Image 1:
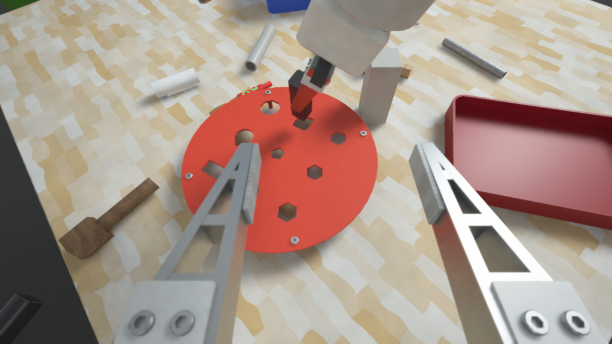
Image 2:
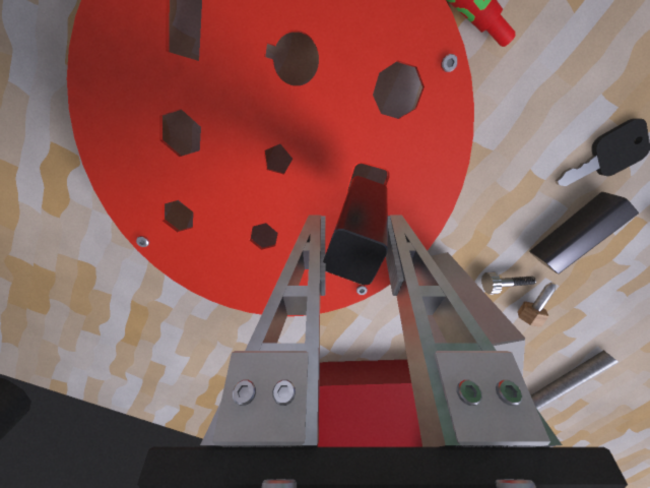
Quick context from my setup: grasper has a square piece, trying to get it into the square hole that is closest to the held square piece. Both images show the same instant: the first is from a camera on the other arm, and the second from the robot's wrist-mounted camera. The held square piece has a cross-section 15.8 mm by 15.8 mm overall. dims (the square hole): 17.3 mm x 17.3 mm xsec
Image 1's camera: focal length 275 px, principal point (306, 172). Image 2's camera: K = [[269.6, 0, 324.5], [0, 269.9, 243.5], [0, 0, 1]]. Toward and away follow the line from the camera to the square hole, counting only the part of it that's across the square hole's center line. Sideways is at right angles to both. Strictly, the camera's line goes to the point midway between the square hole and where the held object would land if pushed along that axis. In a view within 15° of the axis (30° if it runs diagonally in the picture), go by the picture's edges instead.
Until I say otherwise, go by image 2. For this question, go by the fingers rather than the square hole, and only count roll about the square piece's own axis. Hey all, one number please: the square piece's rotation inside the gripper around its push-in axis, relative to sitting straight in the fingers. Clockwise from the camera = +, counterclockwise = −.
16°
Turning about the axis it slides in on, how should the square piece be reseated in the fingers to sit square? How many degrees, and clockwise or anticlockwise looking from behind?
16 degrees anticlockwise
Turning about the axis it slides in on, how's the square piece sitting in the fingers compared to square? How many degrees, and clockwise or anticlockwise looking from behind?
16 degrees clockwise
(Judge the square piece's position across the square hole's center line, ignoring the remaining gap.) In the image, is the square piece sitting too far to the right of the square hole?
No
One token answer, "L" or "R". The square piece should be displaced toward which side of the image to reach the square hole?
R
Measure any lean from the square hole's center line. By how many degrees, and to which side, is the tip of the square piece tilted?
12° to the right
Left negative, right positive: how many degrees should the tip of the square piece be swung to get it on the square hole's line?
-12°
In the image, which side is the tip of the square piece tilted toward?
Right
